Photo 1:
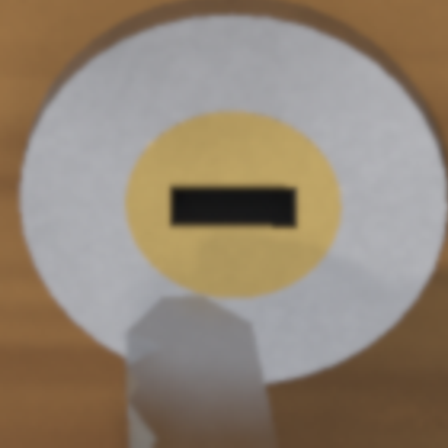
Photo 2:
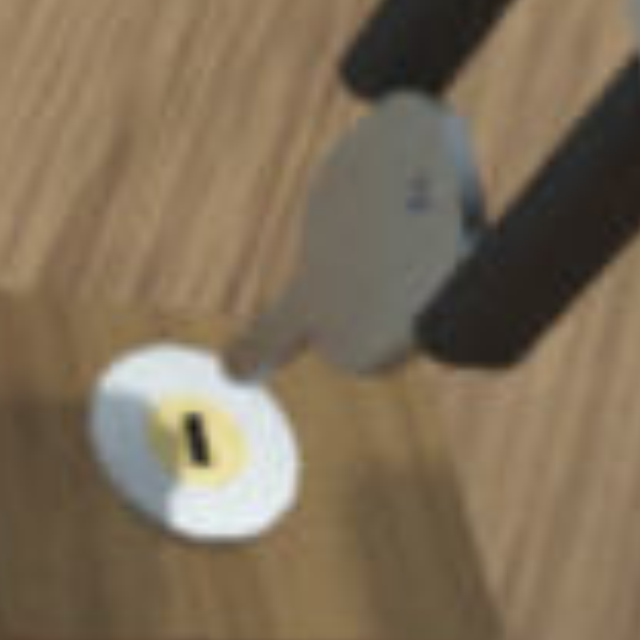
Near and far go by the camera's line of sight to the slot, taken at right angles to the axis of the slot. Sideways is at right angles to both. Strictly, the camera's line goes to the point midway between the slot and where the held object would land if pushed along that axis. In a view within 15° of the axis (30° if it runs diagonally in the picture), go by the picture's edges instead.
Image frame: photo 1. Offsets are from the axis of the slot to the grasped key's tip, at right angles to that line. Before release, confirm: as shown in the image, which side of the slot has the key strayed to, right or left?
Left

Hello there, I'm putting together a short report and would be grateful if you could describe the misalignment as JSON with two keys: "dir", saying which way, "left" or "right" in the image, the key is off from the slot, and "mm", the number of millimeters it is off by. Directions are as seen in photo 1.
{"dir": "left", "mm": 2.7}

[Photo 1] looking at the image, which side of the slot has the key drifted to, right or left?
left

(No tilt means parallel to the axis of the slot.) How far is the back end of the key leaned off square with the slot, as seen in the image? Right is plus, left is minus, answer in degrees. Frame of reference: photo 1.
7°

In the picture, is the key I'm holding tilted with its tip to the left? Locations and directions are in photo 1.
Yes

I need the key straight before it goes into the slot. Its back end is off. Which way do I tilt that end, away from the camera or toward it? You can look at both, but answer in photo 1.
Away from the camera.
